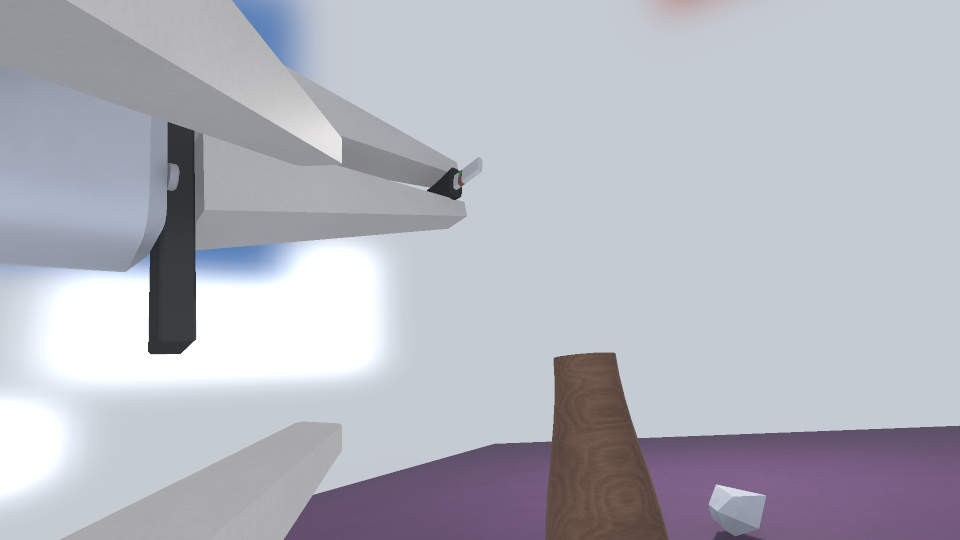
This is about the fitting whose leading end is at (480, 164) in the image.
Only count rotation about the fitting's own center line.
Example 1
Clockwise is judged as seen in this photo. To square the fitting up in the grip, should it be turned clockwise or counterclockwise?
Counterclockwise
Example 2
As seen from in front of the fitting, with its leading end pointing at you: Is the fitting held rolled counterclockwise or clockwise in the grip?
Clockwise
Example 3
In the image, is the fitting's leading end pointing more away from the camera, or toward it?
Toward
